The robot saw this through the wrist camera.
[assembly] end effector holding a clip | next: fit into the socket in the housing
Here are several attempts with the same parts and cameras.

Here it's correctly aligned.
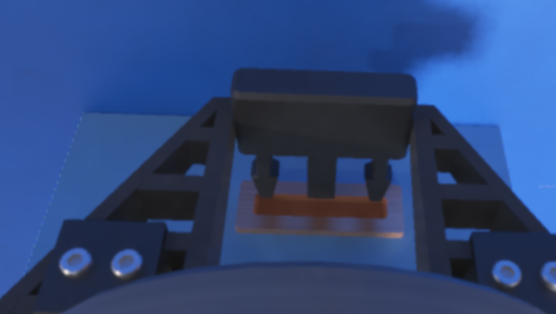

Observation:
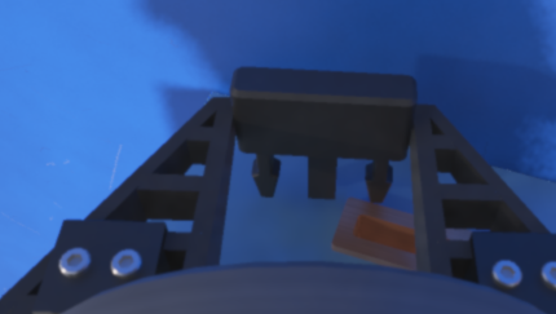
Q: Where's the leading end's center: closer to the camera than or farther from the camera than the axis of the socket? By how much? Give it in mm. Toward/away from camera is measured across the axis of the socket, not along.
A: 8 mm farther

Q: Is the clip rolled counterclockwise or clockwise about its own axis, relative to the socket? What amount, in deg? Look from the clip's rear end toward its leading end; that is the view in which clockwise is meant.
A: 15° counterclockwise

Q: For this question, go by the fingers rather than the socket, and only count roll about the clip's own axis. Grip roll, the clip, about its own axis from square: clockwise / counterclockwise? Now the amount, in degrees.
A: 2° clockwise

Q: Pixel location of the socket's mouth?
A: x=424, y=244

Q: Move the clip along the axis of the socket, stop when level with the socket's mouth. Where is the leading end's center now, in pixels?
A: x=322, y=196

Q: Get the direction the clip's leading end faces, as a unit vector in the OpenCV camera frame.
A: [-0.04, 0.65, 0.76]

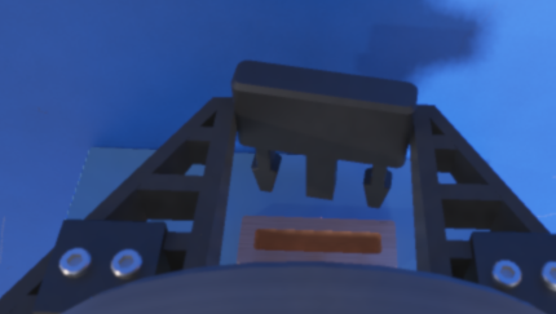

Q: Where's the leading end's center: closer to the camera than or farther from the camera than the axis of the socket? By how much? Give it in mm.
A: 3 mm farther

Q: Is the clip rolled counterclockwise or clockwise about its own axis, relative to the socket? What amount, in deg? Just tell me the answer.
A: 8° clockwise

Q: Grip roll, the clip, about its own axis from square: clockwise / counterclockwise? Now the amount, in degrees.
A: 8° clockwise

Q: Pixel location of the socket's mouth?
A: x=318, y=241

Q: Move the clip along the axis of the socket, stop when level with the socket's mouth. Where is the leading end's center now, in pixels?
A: x=319, y=231

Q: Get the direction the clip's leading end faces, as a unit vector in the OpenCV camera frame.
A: [-0.05, 0.65, 0.76]

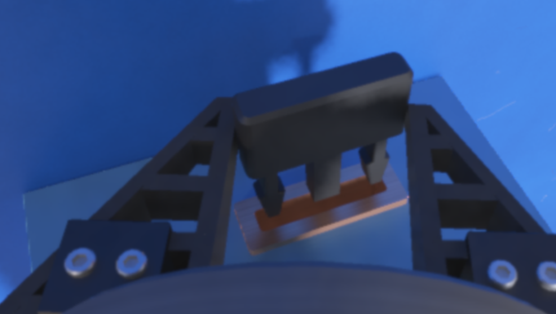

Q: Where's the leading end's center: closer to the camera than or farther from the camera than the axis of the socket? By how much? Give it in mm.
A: 0 mm

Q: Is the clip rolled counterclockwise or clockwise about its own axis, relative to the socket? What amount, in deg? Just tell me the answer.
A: 0°

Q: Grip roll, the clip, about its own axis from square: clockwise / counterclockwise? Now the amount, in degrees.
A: 23° counterclockwise

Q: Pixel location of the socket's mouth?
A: x=322, y=200

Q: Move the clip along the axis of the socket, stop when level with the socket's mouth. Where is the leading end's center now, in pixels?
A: x=322, y=199

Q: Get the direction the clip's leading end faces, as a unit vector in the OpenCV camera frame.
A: [-0.04, 0.64, 0.77]

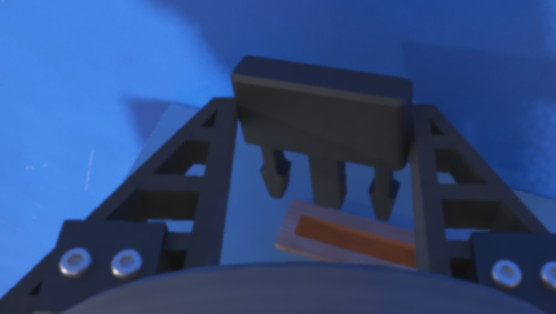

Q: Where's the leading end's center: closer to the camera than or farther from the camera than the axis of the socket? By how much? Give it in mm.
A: 1 mm farther

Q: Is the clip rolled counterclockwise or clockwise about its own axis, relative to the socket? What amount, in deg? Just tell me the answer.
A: 1° clockwise

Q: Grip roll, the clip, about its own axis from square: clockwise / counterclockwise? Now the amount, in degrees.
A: 17° clockwise

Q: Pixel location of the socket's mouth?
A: x=358, y=241

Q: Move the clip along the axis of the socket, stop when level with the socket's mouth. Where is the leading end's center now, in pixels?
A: x=329, y=236

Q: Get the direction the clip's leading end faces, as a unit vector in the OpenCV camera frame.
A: [0.05, 0.74, 0.67]

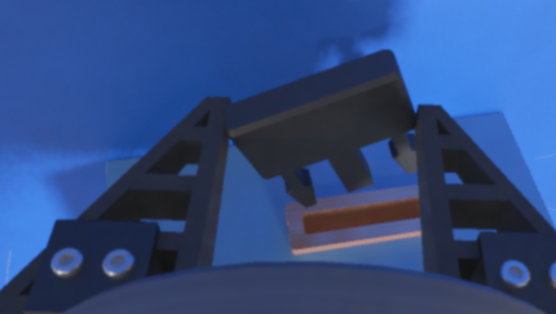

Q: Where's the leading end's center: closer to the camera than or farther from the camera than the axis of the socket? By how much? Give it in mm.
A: 1 mm closer

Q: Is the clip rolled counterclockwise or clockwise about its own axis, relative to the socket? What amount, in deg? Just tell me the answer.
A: 0°

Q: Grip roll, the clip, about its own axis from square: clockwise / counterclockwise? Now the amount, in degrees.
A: 12° counterclockwise

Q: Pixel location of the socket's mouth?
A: x=365, y=215

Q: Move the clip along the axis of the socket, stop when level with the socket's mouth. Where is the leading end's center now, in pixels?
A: x=354, y=215

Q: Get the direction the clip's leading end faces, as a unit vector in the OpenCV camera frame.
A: [0.29, 0.54, 0.79]

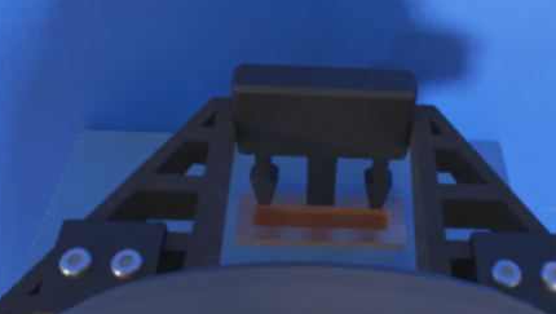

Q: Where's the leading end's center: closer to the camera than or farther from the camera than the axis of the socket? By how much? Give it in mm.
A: 0 mm

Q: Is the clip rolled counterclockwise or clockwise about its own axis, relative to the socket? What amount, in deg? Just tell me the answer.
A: 0°

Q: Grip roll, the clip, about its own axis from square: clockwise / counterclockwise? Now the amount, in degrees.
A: 0°

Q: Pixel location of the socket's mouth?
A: x=321, y=217

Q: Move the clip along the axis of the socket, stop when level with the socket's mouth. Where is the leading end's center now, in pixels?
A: x=320, y=217

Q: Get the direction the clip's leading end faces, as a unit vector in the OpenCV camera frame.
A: [-0.05, 0.72, 0.69]

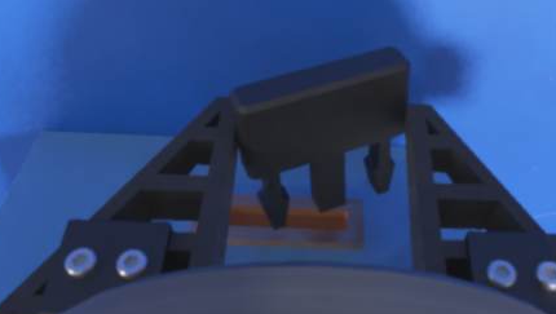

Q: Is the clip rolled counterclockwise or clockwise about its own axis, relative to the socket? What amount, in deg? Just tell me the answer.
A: 23° counterclockwise

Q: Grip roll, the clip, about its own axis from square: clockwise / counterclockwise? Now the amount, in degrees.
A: 23° counterclockwise

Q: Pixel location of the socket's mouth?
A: x=278, y=217

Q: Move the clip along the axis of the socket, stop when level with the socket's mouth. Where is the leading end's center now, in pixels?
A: x=327, y=219

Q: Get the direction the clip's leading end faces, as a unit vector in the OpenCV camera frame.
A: [0.02, 0.76, 0.65]
